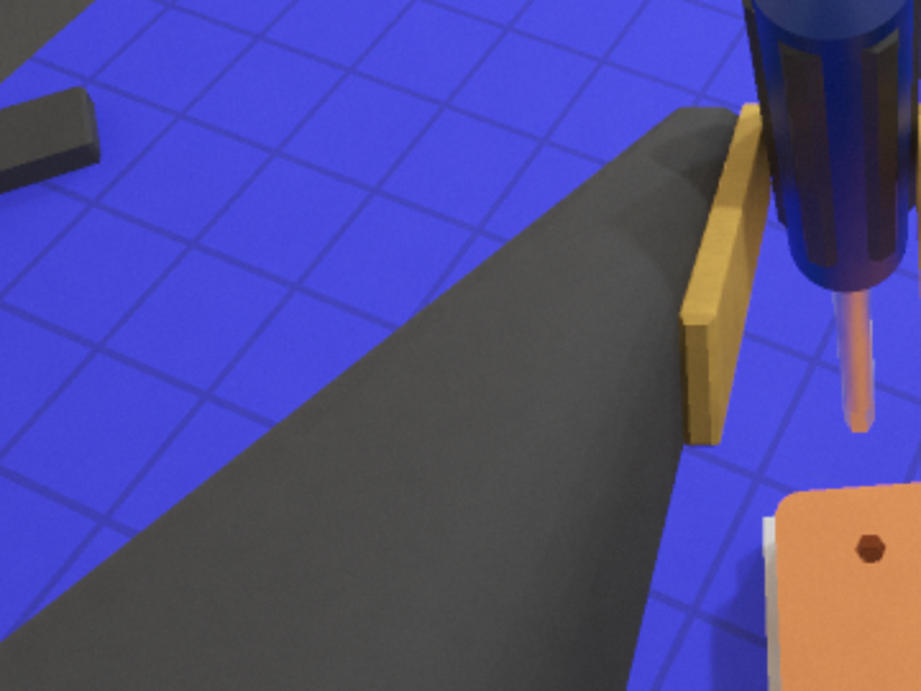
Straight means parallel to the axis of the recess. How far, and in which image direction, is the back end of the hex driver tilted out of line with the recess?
2° to the left
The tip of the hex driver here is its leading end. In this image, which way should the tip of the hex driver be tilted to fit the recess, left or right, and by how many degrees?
Left, 2 degrees
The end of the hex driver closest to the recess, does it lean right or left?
It leans right.
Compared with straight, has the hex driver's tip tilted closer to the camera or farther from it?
Farther from the camera.
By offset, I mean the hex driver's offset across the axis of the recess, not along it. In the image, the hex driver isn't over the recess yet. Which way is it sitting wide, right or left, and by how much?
Left, 3 mm
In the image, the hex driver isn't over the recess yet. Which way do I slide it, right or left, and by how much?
Right, 3 mm
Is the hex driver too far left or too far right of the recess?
left
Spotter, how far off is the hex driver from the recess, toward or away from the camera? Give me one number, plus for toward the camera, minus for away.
-1 mm
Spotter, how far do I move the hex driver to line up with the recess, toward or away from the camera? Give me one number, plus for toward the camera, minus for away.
+1 mm
